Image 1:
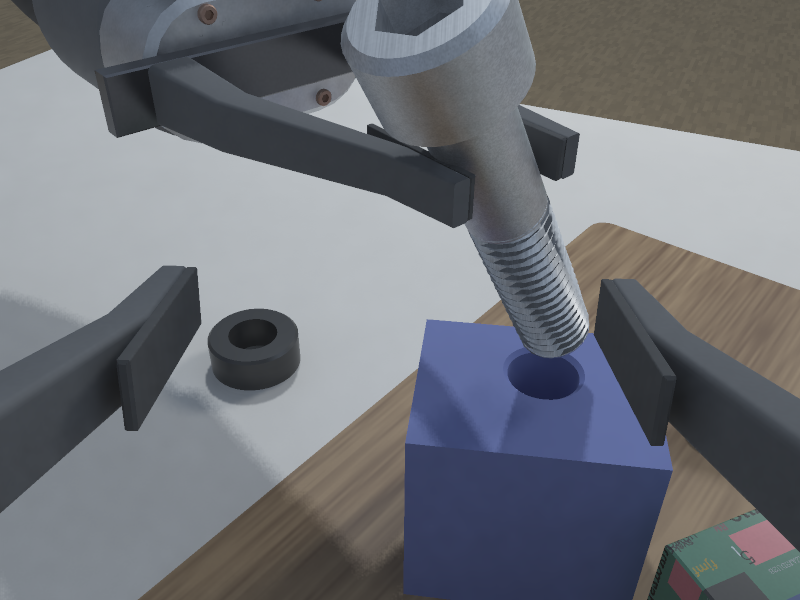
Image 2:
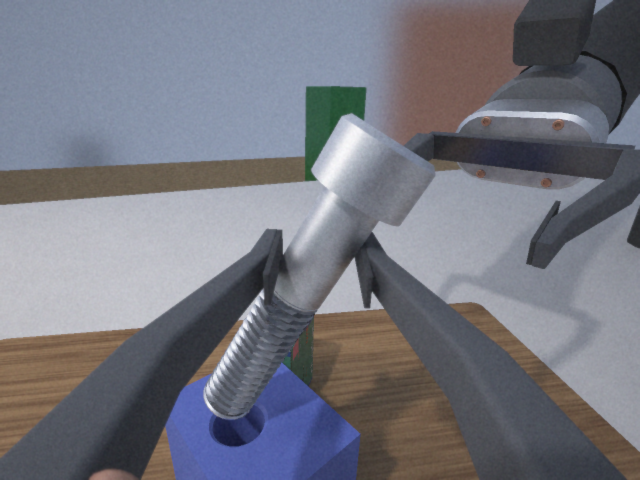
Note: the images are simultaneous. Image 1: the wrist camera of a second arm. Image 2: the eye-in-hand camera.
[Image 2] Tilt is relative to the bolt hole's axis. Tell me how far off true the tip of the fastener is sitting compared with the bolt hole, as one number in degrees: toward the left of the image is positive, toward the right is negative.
27°
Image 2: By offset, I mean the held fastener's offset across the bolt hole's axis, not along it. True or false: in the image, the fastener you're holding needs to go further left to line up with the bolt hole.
False
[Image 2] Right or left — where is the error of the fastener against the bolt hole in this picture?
Left
